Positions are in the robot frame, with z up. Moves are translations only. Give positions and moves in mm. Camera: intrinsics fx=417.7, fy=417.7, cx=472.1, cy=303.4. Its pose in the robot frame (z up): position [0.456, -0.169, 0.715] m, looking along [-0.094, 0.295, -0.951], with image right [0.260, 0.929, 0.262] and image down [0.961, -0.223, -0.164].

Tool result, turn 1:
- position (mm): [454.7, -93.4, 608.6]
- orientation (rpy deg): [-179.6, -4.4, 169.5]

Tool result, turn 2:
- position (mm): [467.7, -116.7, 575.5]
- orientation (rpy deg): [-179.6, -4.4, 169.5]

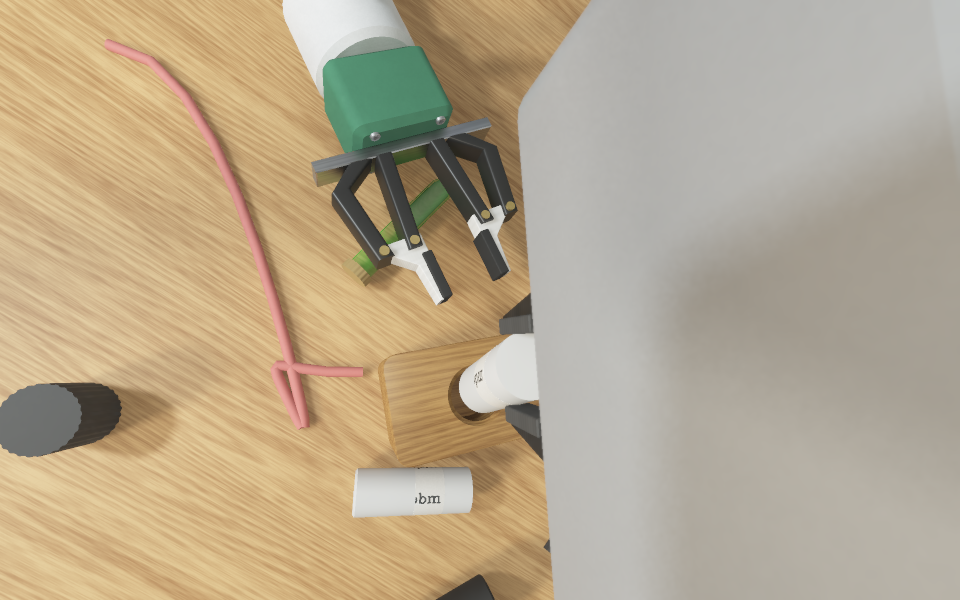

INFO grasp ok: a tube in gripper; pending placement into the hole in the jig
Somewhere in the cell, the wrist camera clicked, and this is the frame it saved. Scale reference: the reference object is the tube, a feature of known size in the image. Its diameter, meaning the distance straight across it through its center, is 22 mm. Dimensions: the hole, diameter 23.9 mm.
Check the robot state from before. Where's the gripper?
[467.7, -116.7, 575.5]
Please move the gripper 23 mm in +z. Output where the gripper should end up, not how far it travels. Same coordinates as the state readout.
[467.7, -116.7, 598.5]
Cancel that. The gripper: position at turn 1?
[454.7, -93.4, 608.6]
